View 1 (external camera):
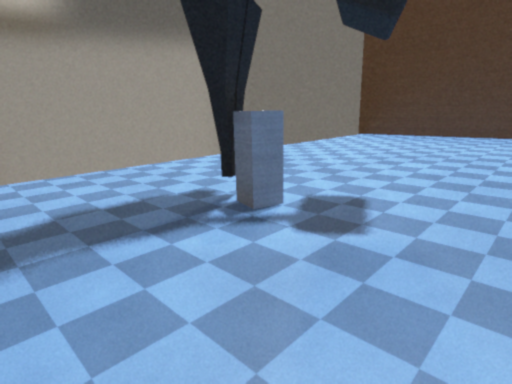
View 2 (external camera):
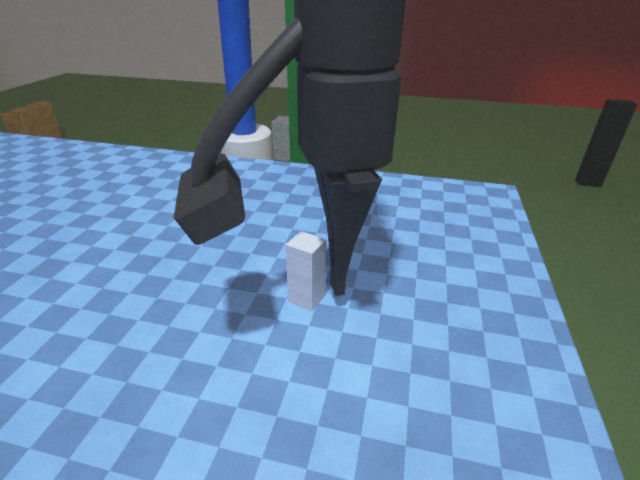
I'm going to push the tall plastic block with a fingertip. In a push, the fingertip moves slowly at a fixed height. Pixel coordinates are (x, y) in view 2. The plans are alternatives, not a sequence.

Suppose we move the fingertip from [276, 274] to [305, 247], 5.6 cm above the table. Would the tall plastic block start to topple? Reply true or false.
true

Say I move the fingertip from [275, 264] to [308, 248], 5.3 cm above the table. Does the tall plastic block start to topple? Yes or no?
Yes
